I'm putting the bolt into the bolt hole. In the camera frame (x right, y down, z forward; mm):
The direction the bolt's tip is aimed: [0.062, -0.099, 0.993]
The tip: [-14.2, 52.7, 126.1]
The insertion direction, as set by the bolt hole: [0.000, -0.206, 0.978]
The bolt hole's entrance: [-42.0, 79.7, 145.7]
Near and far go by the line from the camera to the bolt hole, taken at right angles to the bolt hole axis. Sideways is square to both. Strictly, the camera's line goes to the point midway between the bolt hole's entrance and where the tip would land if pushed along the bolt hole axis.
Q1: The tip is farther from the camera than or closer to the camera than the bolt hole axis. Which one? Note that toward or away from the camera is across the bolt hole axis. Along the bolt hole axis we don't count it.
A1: closer
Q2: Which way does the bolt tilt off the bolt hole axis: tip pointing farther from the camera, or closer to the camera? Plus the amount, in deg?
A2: farther, 5°
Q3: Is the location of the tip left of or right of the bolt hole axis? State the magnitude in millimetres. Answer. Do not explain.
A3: right, 17.7 mm
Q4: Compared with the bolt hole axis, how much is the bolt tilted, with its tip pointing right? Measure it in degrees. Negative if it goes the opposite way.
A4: 5
